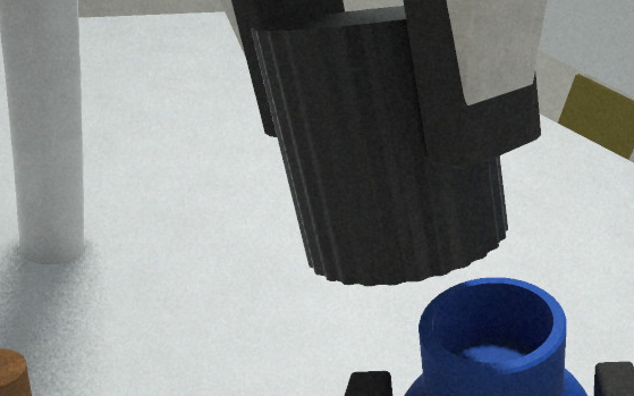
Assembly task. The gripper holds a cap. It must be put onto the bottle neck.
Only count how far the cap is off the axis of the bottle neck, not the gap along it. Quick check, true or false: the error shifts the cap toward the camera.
False
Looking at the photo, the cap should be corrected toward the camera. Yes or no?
Yes
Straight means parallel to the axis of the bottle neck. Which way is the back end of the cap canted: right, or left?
It's canted left.
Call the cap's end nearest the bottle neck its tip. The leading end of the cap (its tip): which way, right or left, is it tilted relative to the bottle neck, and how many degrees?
Right, 5°
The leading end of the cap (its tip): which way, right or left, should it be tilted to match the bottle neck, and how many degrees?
Left, 5°
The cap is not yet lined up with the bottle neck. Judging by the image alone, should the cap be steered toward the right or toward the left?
Toward the right
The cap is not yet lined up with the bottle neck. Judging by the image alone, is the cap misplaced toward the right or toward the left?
Toward the left
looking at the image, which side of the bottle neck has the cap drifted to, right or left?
left
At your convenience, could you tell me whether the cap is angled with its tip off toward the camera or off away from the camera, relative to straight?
Toward
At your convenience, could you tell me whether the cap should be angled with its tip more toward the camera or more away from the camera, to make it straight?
Away
